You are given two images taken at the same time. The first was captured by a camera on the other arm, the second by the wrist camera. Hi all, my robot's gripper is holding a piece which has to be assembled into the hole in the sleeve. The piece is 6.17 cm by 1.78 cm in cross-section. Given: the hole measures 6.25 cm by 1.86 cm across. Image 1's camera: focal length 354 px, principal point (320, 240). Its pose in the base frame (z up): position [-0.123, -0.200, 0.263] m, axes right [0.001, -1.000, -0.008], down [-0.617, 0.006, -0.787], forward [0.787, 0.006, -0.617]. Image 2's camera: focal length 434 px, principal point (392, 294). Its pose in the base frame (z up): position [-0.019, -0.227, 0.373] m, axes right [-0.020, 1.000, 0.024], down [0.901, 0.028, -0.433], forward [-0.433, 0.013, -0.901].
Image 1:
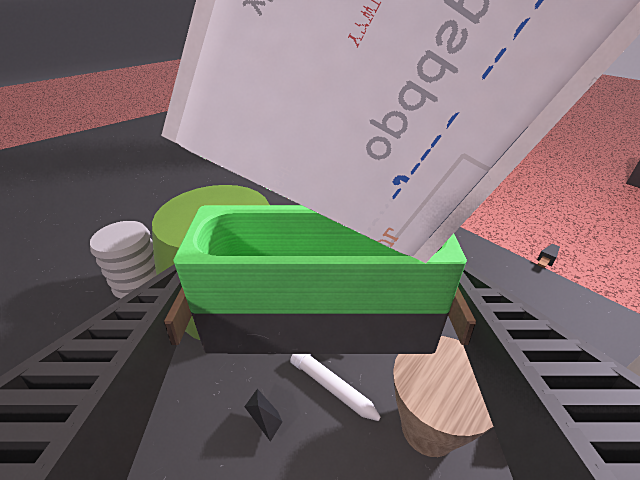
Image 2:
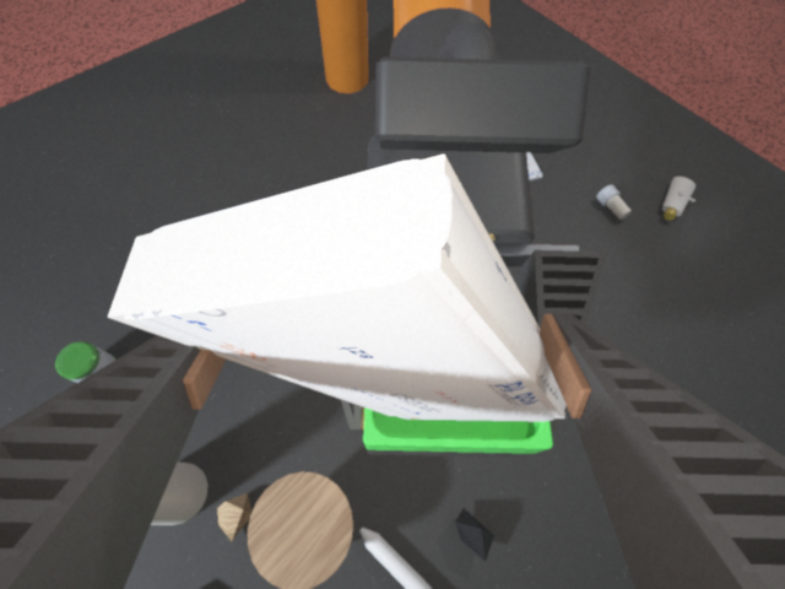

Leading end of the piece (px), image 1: (307, 186)
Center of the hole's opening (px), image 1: (320, 230)
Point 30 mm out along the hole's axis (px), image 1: (319, 113)
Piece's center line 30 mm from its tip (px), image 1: (381, 55)
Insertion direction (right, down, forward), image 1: [0.00, 0.79, 0.62]
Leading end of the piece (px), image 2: (471, 393)
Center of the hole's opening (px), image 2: (457, 411)
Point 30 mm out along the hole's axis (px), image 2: (471, 393)
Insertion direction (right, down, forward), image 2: [-0.02, 0.43, 0.90]
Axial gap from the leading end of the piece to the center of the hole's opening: 14.7 mm
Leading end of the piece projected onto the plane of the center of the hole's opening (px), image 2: (464, 402)
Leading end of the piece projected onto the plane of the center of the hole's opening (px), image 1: (308, 238)

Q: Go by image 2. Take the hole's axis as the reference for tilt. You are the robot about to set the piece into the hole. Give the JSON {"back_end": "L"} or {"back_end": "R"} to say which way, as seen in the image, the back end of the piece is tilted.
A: {"back_end": "L"}

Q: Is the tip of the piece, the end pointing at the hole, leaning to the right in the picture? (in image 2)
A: Yes

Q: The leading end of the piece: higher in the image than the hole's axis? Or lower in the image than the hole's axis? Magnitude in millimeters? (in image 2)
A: Higher, 3.3 mm

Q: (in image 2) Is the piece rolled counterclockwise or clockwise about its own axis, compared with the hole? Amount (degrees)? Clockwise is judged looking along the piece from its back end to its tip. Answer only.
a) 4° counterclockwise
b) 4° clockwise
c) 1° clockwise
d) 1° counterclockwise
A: b

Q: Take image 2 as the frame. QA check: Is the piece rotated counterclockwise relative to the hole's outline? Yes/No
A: No

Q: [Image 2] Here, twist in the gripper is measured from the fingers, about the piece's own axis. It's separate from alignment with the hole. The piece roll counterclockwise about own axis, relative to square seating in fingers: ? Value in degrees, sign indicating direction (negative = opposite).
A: -4

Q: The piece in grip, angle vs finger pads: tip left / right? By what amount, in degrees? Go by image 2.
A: Right, 28°

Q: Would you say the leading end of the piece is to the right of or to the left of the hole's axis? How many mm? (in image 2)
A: Right, 2.9 mm

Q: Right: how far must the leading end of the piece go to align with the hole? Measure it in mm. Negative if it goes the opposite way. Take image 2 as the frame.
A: -2.9

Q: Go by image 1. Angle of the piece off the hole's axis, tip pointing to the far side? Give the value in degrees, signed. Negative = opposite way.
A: 0

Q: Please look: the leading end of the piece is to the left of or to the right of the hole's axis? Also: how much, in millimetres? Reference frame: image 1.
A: Left, 2.9 mm

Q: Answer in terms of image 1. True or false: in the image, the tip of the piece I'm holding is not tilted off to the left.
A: False

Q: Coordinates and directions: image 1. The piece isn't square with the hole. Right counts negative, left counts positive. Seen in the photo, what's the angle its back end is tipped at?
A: -28°
